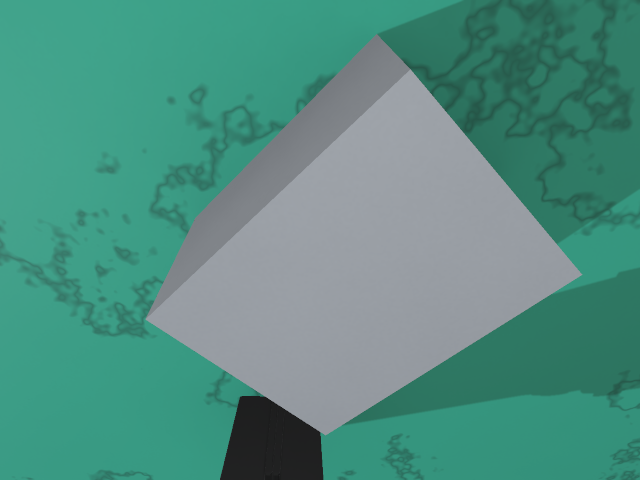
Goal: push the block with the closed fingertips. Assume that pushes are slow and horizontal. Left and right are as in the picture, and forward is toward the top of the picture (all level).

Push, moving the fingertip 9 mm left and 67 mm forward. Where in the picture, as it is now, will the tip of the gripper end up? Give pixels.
[223, 224]

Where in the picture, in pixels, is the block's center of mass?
[350, 240]

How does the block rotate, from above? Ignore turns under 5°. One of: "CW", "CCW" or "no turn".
CW
